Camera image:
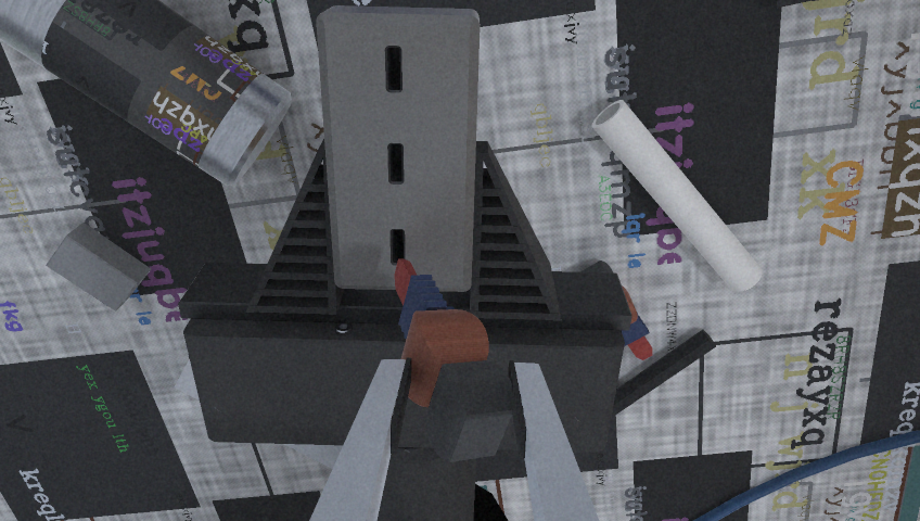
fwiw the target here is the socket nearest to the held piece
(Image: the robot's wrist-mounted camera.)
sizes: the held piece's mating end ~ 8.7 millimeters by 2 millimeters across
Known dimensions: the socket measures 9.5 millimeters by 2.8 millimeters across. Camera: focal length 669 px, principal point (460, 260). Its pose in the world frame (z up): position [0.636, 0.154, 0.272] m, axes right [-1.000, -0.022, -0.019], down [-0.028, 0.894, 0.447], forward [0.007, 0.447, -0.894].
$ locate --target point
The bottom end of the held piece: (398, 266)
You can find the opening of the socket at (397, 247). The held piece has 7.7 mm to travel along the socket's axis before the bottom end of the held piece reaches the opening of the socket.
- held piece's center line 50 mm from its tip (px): (472, 418)
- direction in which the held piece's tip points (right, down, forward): [-0.36, -0.59, 0.73]
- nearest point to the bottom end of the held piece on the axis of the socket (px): (394, 260)
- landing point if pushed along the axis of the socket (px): (401, 253)
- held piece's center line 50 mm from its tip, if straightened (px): (371, 391)
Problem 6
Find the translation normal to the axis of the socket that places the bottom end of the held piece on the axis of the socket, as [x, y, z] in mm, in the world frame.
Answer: [0.9, -1.7, 0.0]
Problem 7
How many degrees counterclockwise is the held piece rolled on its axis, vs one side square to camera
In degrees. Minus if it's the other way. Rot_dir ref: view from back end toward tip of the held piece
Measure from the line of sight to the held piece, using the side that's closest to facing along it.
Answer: -32
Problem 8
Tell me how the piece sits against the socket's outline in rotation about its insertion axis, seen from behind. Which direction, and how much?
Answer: Clockwise, 12 degrees
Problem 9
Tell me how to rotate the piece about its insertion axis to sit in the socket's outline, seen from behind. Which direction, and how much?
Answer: Counterclockwise, 12 degrees
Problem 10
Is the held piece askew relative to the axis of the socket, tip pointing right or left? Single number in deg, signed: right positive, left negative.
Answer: -24
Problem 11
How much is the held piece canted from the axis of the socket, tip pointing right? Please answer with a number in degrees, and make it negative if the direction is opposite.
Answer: -24
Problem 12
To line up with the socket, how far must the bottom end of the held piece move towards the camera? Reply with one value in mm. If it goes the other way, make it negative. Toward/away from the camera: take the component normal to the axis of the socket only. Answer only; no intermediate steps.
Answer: 1.5
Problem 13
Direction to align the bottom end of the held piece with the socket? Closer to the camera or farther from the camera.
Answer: closer
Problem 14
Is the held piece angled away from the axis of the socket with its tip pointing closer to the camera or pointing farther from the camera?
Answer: closer
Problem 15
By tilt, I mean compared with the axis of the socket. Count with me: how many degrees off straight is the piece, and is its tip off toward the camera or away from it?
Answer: 7 degrees, toward the camera.
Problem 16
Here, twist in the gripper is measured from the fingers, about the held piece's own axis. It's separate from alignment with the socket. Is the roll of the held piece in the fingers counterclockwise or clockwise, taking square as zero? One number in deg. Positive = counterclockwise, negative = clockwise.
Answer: -14
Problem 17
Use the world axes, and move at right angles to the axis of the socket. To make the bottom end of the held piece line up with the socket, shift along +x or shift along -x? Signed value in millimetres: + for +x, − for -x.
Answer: 0.9
